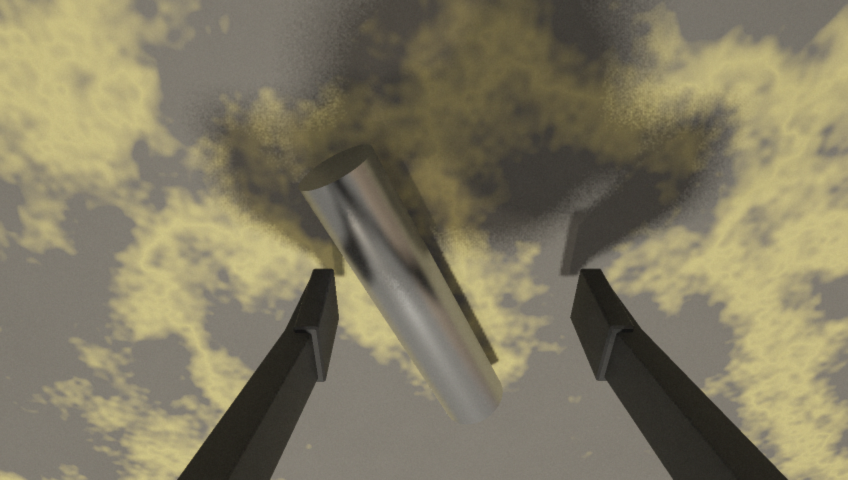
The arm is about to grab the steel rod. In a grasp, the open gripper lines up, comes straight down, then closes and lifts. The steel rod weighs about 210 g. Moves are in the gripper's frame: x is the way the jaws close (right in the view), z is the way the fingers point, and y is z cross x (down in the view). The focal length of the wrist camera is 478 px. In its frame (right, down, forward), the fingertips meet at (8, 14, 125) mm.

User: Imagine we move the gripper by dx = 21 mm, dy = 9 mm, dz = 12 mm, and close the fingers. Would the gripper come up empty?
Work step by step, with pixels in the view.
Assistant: Open fingertips: (416, 293) and (627, 292)
Their height above the table: 3 mm
Way in: a finger hits the steel rod at (414, 322).
Answer: Yes.

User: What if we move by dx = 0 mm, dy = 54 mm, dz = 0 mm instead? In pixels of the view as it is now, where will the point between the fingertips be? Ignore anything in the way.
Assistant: (448, 428)
